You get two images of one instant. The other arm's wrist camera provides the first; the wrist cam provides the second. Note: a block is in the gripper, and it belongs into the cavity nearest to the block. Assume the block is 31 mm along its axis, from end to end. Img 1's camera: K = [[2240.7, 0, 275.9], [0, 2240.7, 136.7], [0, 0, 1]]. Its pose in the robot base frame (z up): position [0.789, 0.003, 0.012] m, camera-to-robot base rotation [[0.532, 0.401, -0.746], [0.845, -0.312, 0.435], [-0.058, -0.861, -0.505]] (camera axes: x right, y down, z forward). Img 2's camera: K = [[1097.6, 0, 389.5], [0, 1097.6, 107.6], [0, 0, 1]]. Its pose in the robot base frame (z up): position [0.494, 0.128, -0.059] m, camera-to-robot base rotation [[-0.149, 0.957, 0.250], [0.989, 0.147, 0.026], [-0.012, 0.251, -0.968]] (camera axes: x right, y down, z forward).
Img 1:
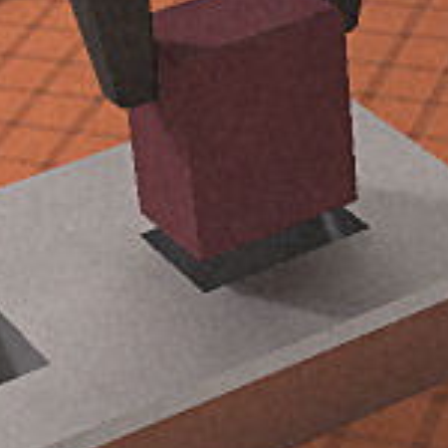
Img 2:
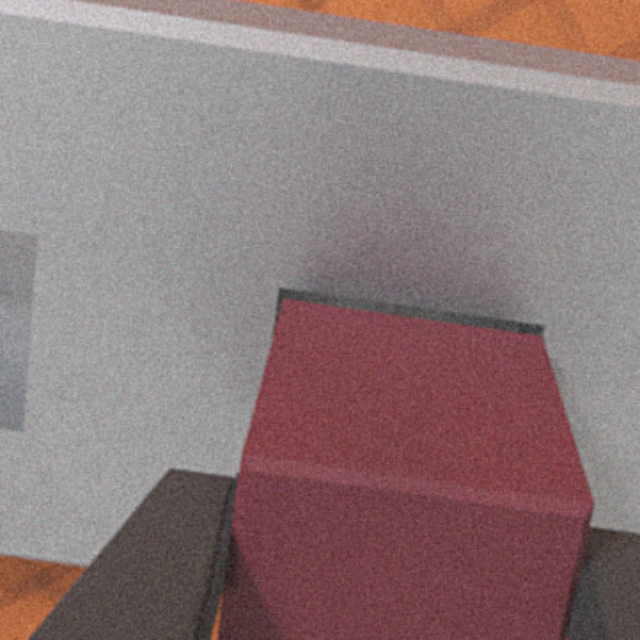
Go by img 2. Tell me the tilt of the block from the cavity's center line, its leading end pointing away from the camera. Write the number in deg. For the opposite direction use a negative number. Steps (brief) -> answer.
If it were straight, the block would be seen about 29° from end-on
It's seen about 27° from end-on
Its tail end leans 29 - 27 = 2° toward the camera, so its leading end points away from the camera
Answer: 2

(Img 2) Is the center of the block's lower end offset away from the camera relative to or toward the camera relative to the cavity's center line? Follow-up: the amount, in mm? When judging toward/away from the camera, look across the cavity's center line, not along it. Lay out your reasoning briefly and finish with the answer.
Img 2: leading end at (400, 393), cavity at (398, 388)
Img 1: leading end at (249, 210), cavity at (254, 231)
Let g be the gap along the axis, d the offset away from img 2's camera, and s the offset to the right in img 2
s ≈ 0.2 mm
In img 2 it looks 0.5 mm out along the axis: 0.48 g + 0.88 d = 0.5
In img 1 it looks 3.0 mm out along the axis: 0.84 g - 0.43 d + 0.33 s = 3.0
Solving: g = 3.0 mm, d = -1.0 mm
Answer: Toward, 1.0 mm
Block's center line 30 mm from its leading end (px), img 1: (230, 23)
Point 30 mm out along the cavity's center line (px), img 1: (240, 48)
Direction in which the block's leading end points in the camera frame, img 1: [0.08, 0.88, 0.47]
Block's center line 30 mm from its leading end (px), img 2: (401, 576)
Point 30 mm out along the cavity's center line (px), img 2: (397, 577)
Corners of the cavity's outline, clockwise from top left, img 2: (278, 287), (545, 325), (513, 484), (257, 448)
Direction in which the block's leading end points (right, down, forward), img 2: [0.01, -0.21, 0.98]
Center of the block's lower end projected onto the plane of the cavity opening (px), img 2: (400, 378)
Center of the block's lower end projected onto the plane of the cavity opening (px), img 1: (250, 227)

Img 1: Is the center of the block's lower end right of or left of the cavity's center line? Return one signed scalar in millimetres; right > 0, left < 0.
-0.5
